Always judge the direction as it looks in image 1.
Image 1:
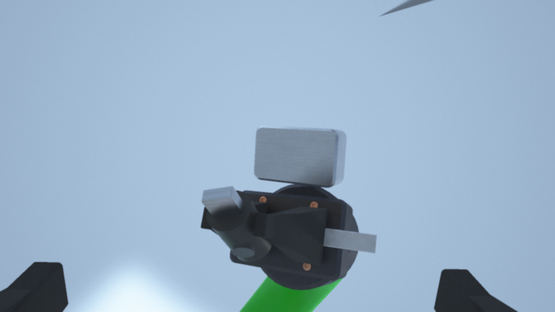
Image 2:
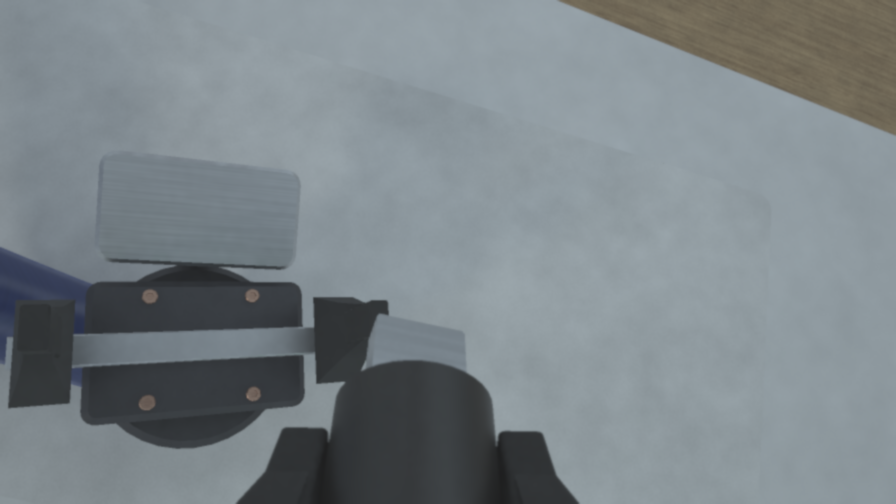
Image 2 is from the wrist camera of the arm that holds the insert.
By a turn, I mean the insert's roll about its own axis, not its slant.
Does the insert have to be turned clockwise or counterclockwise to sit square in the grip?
Clockwise
